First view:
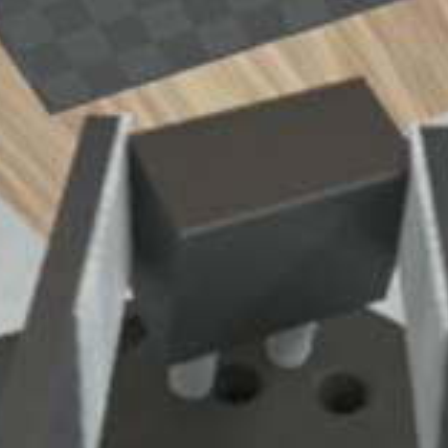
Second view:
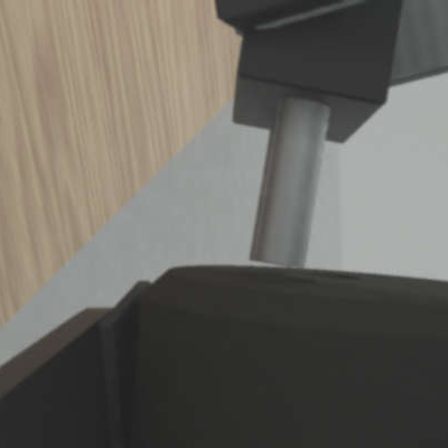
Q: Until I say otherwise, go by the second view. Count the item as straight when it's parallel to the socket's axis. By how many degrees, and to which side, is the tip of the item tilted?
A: 5° to the left

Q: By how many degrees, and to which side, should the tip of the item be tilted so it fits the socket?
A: 5° to the right

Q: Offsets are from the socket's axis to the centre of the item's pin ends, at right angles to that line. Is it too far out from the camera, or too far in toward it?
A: Too far in toward the camera, 4.7 mm.

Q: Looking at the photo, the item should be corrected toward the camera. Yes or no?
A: No

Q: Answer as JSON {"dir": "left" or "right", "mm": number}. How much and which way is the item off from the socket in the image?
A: {"dir": "left", "mm": 3.5}

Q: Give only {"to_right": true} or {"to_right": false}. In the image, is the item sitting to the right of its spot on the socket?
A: {"to_right": false}

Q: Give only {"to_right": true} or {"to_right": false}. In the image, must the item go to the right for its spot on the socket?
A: {"to_right": true}

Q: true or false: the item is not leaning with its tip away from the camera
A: true

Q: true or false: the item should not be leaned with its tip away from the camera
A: false
